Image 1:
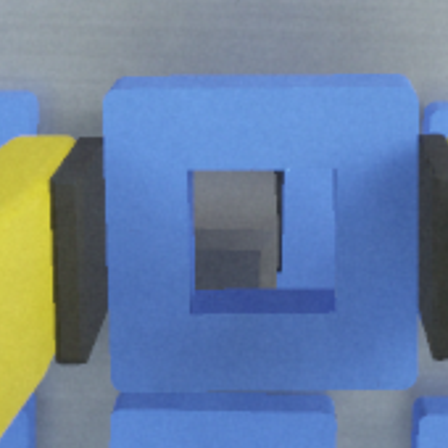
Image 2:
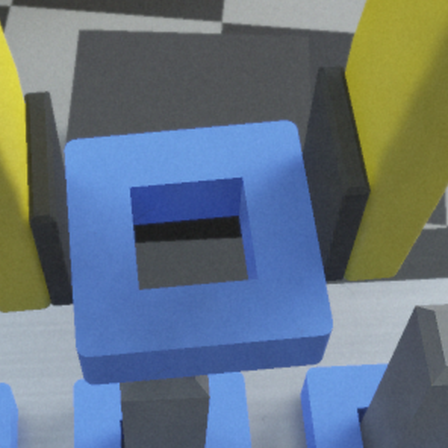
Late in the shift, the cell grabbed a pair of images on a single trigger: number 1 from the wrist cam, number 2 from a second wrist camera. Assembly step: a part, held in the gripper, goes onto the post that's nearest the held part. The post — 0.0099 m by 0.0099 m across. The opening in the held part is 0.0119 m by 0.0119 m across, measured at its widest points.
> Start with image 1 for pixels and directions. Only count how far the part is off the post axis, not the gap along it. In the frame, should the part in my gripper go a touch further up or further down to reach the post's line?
down

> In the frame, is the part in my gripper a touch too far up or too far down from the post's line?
up

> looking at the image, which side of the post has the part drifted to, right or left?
right

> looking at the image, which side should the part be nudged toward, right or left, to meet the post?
left

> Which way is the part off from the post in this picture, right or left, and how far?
Right, 4 mm

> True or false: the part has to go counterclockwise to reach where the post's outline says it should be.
False.

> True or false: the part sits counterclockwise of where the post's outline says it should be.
True.

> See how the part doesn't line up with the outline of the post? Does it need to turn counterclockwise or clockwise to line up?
clockwise

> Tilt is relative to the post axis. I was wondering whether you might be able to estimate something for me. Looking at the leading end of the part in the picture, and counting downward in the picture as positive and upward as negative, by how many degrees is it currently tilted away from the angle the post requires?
-2°

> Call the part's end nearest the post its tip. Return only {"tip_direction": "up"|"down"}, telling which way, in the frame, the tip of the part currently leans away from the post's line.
{"tip_direction": "up"}
